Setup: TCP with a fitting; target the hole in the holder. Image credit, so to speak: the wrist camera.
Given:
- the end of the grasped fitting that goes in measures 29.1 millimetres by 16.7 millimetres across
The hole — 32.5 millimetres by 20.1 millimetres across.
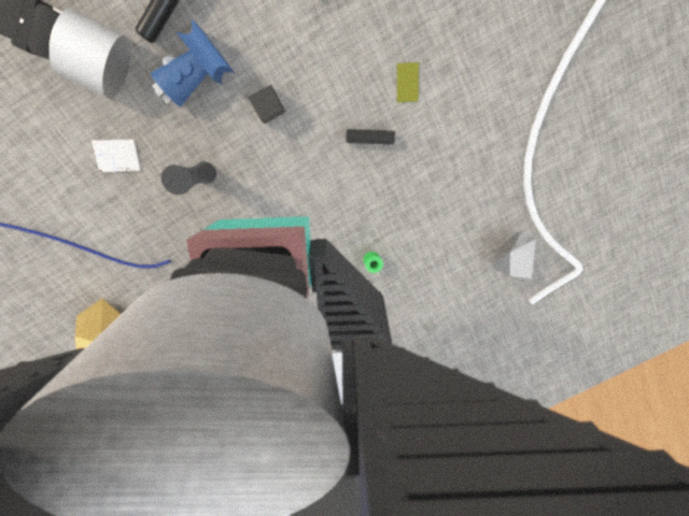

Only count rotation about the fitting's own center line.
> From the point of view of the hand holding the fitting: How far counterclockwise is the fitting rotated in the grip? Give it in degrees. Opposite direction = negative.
-11.6
